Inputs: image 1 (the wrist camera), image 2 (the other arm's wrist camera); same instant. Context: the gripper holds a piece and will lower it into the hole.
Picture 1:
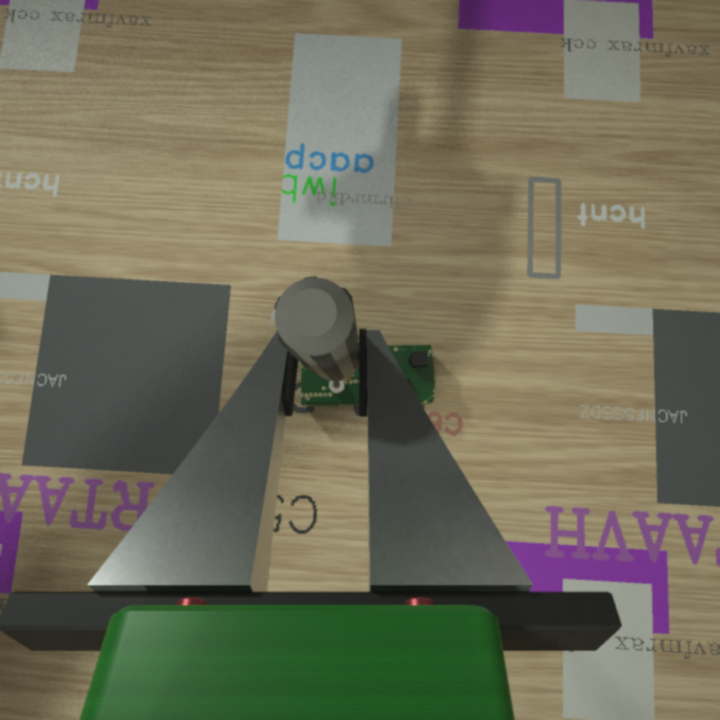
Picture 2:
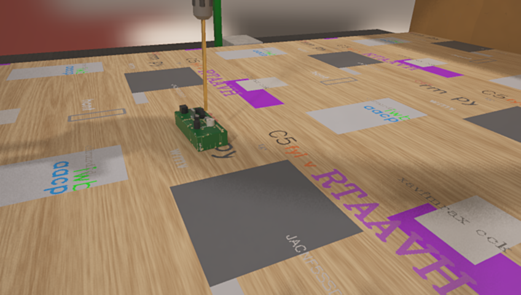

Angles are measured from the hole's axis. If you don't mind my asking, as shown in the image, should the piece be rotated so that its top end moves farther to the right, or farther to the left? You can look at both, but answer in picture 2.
Its top end should move 2° farther to the left.

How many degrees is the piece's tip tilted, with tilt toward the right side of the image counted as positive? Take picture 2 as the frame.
-2°

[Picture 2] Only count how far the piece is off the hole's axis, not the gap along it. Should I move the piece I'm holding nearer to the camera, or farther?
I should move it nearer.

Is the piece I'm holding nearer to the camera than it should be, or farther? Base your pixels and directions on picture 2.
It's farther than it should be.

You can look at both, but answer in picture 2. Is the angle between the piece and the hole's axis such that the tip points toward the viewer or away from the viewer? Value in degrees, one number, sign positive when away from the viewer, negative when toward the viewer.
1

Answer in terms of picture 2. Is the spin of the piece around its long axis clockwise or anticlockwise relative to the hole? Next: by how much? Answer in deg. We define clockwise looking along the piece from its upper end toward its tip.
Unclear from this view: probably between 11° clockwise and 21° anticlockwise. I'd look again from closer, or from another side.
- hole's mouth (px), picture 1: (336,384)
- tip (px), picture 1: (347,379)
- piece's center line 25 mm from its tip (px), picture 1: (344,374)
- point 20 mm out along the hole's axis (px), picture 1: (334,380)
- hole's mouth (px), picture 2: (210,119)
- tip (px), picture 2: (205,110)
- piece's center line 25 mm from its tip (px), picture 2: (205,83)
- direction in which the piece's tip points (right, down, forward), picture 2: [-0.05, 0.88, 0.48]
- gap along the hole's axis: 7.4 mm
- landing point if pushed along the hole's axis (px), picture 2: (206,117)
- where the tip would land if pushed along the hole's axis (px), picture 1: (347,381)
